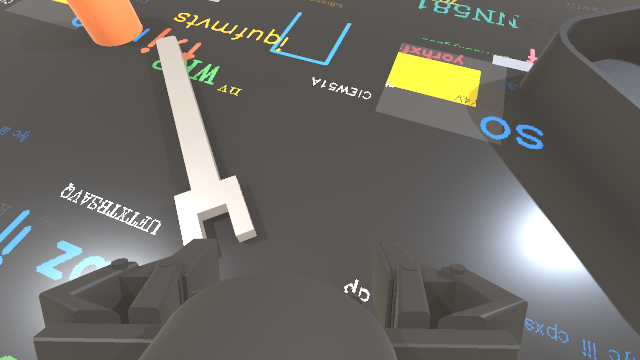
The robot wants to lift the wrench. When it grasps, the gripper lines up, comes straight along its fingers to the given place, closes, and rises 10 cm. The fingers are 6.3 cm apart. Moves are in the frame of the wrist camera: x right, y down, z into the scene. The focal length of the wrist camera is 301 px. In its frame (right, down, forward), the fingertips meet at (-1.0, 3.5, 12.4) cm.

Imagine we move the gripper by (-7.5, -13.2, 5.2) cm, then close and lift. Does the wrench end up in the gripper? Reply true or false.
false
